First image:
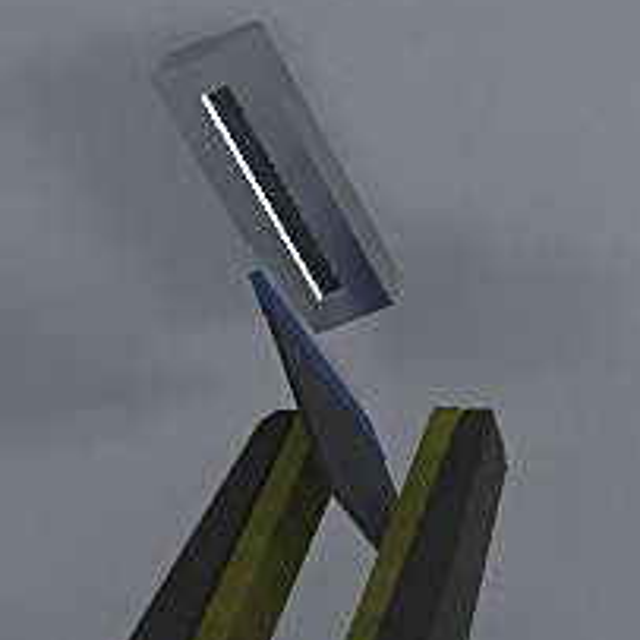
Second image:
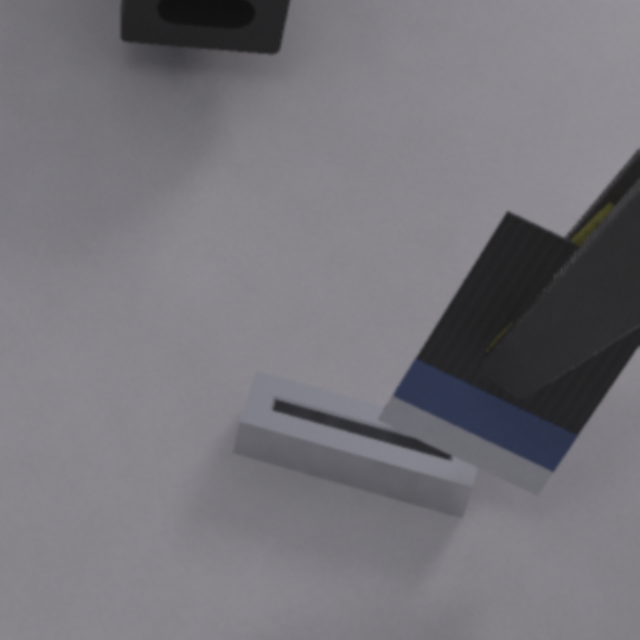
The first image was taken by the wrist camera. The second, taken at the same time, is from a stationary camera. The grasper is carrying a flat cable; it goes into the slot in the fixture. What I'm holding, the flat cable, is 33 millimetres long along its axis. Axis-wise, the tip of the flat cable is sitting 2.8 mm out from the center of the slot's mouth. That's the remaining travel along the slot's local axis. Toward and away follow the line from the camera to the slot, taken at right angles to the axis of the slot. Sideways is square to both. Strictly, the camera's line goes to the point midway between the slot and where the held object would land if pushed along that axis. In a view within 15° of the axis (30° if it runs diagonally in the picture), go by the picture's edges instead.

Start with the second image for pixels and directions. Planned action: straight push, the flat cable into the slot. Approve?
No. Swing the flat cable's back end 13.2° left and 15.9° towards the camera, pivoting on its tip. Shift the flat cable 11.8 mm left and 2.3 mm away from the camera. Then slide it straight in.

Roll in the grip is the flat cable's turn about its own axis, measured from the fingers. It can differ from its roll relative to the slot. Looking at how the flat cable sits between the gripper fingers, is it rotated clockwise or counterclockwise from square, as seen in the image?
Counterclockwise

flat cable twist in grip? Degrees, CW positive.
-13.6°
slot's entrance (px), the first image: (275, 196)
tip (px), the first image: (303, 325)
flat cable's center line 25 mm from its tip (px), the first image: (368, 501)
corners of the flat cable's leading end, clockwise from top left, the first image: (240, 250), (250, 244), (360, 395), (351, 400)
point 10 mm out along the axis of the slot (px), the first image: (253, 247)
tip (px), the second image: (458, 456)
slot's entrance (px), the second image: (362, 428)
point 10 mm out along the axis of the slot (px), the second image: (377, 375)
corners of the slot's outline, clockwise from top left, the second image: (276, 397), (453, 447), (450, 459), (272, 408)
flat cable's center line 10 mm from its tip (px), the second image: (497, 395)
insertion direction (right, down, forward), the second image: [-0.05, 0.67, 0.74]
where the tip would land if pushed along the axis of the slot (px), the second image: (453, 470)
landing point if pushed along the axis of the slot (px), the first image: (308, 310)
